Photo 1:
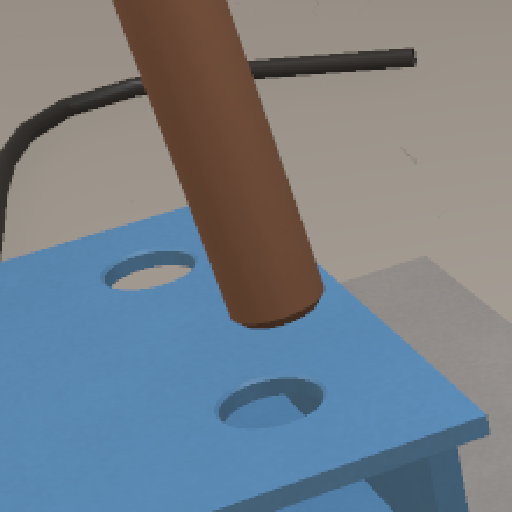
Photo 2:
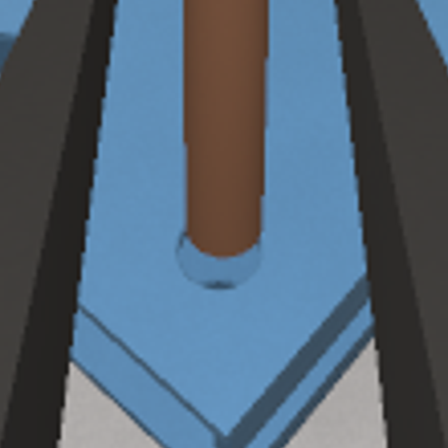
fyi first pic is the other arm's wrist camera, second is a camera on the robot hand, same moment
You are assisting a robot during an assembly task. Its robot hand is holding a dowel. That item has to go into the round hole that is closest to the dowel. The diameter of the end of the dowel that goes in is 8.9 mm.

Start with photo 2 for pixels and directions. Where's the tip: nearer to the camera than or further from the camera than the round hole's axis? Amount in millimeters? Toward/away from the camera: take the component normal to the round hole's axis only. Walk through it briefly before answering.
Photo 2: tip at (223, 230), round hole at (219, 248)
Photo 1: tip at (281, 312), round hole at (270, 400)
Let g be the gap along the axis, d the offset away from photo 2's camera, and s the offset to the right in photo 2
s ≈ 0.5 mm
In photo 2 it looks 1.9 mm out along the axis: 0.5 g + 0.87 d = 1.9
In photo 1 it looks 7.4 mm out along the axis: 0.89 g + 0.25 d + 0.37 s = 7.4
Solving: g = 8.9 mm, d = -3.0 mm
=> 3.0 mm nearer
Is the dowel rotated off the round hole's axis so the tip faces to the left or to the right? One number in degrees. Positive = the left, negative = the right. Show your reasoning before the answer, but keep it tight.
Tip at (223, 230)
30 mm back along its center line: (225, 37)
If it were straight, that would be at (224, 70)
The difference has a component of 0.7 px to the right
At about 9.76 px/mm, that's 0.7 / 9.76 = 0.1 mm
Its back end leans asin(0.1 / 30) = 0° that way
=> 0
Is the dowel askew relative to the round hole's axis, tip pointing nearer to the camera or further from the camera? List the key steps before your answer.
Tip at (223, 230)
30 mm back along its center line: (225, 37)
If it were straight, that would be at (224, 70)
The difference has a component of 34.6 px further from the camera
At about 8.09 px/mm, that's 34.6 / 8.09 = 4.3 mm
Its back end leans asin(4.3 / 30) = 8° that way, so its tip points nearer to the camera
=> Nearer
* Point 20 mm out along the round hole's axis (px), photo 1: (222, 196)
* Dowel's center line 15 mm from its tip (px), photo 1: (224, 152)
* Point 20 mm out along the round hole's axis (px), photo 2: (220, 152)
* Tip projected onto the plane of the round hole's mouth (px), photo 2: (223, 271)
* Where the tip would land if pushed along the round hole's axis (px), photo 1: (300, 400)
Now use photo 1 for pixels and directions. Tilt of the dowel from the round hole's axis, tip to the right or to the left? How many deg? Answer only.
7° right
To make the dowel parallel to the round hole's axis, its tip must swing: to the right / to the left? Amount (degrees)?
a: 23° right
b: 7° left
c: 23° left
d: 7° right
b
